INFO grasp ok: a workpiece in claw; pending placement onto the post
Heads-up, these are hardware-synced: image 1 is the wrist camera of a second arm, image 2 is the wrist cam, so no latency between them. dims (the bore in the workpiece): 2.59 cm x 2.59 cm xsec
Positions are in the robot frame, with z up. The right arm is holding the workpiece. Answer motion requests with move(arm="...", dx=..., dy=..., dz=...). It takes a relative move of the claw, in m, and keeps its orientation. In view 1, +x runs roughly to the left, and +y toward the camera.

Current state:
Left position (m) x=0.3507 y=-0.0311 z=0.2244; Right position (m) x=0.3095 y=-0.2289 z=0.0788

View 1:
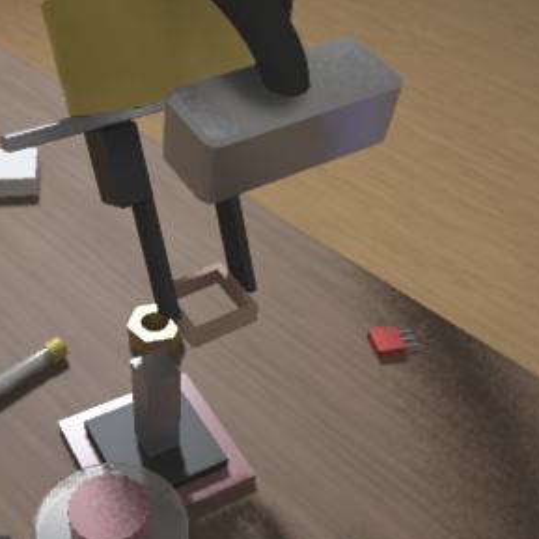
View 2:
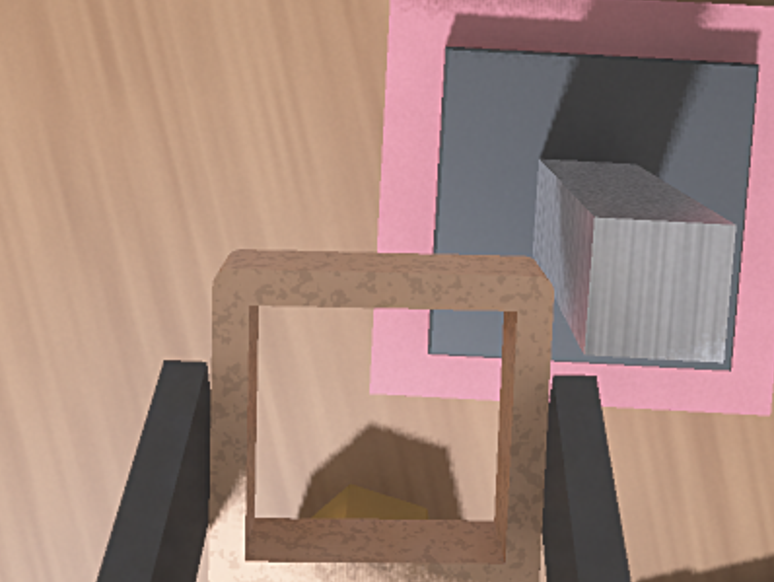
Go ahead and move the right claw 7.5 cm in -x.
move(arm="right", dx=-0.0750, dy=0.0000, dz=0.0000)
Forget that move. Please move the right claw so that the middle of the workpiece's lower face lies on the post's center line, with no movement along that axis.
move(arm="right", dx=0.0251, dy=0.0219, dz=0.0000)
